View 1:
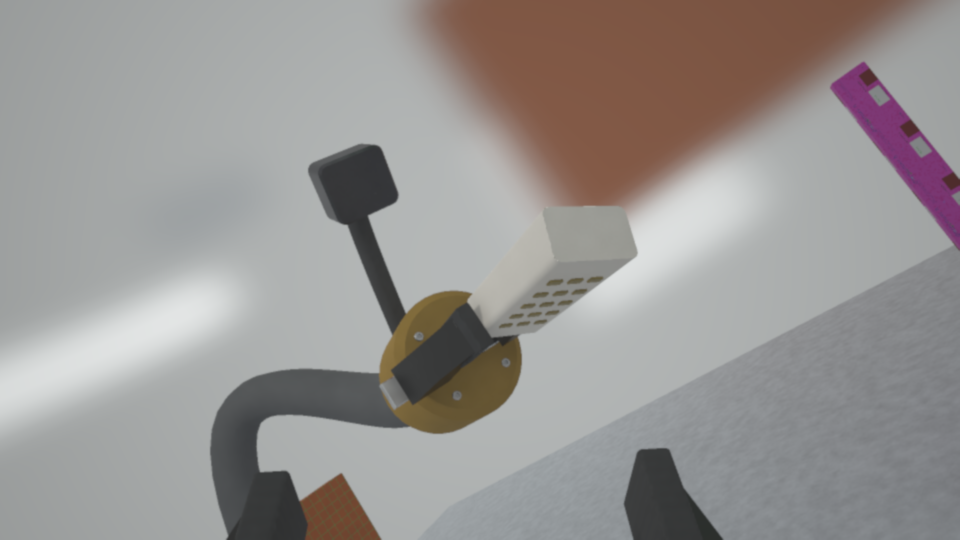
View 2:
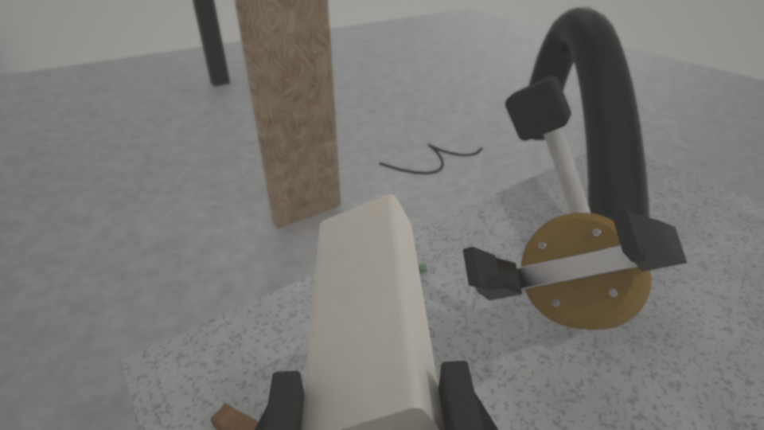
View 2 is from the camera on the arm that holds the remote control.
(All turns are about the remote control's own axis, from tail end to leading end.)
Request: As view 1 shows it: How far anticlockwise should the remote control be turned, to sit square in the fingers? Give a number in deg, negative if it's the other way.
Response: 24
